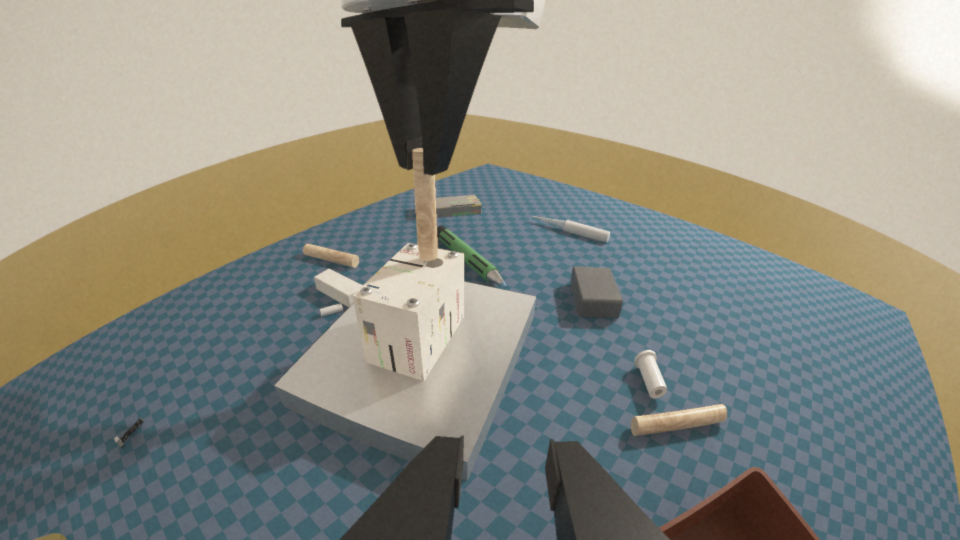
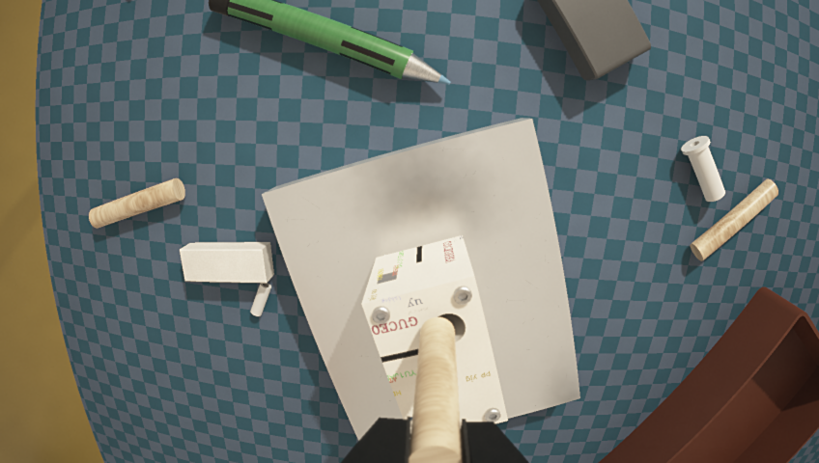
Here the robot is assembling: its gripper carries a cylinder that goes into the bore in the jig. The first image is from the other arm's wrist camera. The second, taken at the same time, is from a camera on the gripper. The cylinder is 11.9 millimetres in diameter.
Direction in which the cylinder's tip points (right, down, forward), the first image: [-0.01, 0.87, 0.49]
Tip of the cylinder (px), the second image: [437, 332]
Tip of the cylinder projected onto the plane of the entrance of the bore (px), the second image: [437, 328]
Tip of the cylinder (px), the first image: [428, 256]
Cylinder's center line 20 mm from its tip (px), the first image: [426, 226]
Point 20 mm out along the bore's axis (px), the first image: [432, 233]
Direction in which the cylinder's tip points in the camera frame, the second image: [0.07, -0.24, 0.97]
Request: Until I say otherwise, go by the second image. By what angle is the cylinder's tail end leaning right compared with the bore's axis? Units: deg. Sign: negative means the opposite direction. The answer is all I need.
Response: -2
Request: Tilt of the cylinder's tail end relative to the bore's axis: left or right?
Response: Left
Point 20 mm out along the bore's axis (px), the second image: [451, 358]
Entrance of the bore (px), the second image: [448, 328]
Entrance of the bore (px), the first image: [433, 262]
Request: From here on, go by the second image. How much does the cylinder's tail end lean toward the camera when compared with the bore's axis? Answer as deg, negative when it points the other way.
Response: 1
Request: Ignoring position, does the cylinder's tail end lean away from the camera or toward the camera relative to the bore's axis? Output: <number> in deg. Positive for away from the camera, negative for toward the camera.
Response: -1
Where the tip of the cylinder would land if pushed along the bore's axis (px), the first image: [428, 260]
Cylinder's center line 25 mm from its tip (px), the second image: [436, 370]
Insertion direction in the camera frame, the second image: [0.04, -0.26, 0.97]
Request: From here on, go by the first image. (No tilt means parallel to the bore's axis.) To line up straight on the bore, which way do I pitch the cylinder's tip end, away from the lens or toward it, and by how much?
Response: Away from the lens, 2°
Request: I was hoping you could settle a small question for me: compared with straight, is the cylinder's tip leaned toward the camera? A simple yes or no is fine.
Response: Yes
